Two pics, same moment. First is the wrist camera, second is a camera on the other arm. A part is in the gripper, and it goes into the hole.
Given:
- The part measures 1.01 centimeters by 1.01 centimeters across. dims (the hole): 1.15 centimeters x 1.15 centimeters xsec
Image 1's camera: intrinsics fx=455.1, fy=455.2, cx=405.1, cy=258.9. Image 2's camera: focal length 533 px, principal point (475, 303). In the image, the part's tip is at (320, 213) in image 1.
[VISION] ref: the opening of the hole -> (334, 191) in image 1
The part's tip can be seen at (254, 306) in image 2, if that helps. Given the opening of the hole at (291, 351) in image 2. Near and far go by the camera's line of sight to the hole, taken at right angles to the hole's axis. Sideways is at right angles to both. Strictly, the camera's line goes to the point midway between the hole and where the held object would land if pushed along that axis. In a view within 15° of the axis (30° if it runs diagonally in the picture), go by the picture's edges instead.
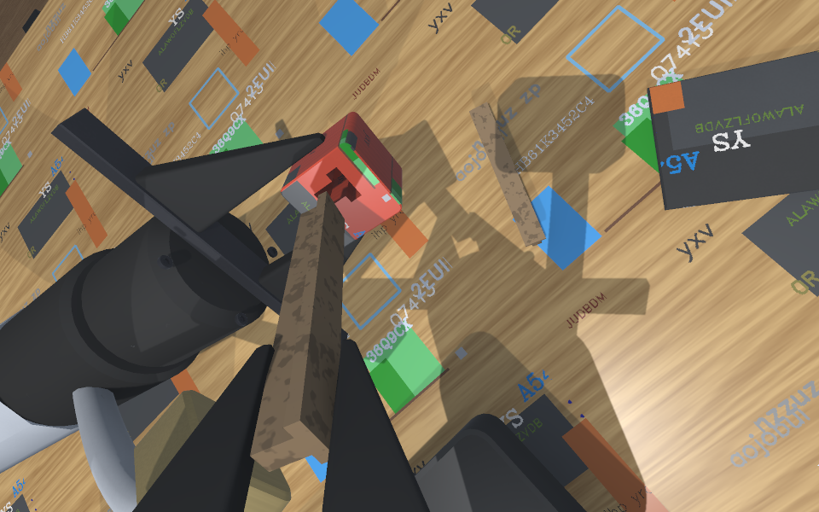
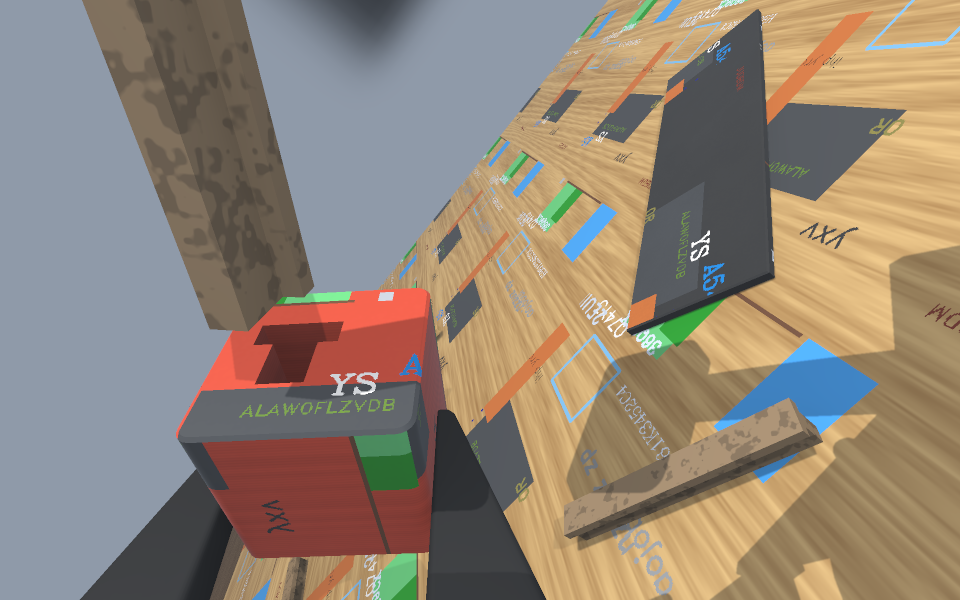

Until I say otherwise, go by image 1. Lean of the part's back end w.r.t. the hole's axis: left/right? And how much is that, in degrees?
right, 4°

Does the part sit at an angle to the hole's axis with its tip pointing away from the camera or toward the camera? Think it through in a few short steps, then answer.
If it were straight, the part would be seen about 33° from end-on
It's seen about 27° from end-on
Its back end leans 33 - 27 = 6° toward the camera, so its tip points away from the camera
=> away

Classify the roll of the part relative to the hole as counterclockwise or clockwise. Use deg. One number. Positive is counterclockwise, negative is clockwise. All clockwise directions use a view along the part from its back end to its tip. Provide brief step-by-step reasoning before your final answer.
Across its tip, its midline runs from (305, 220) to (335, 205)
Matched to the hole, that would run from (307, 223) to (333, 202)
So it's rolled about 11° clockwise
=> -11

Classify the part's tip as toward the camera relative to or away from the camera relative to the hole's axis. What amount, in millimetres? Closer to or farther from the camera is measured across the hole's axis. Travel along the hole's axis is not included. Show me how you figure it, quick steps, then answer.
Image 1: tip at (320, 213), hole at (334, 191)
Image 2: tip at (254, 306), hole at (291, 351)
Let g be the gap along the axis, d the offset away from image 1's camera, and s the offset to the right in image 1
s ≈ -2.4 mm
In image 1 it looks 7.0 mm out along the axis: 0.5 g + 0.87 d + 0.02 s = 7.0
In image 2 it looks 6.4 mm out along the axis: 0.79 g - 0.61 d + 0.08 s = 6.4
Solving: g = 10.1 mm, d = 2.3 mm
=> away, 2.3 mm

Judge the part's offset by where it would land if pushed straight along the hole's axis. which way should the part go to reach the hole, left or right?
right

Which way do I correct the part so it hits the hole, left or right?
right
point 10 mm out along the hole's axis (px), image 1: (330, 208)
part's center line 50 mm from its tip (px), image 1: (305, 329)
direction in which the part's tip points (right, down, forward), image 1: [-0.10, -0.54, 0.84]
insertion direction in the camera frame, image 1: [0.00, -0.60, 0.80]
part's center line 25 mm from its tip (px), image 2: (177, 72)
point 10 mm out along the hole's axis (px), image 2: (269, 290)
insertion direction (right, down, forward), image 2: [0.07, 0.79, 0.61]
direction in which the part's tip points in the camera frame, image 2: [0.07, 0.86, 0.51]
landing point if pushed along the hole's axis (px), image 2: (279, 369)
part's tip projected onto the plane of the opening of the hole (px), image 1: (325, 195)

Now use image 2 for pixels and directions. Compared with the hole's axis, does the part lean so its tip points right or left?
left

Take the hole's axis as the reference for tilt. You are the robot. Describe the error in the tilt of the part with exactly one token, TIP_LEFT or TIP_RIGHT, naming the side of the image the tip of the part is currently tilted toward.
TIP_LEFT

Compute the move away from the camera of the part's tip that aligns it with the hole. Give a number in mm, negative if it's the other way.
2.6

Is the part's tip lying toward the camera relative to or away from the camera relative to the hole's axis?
toward
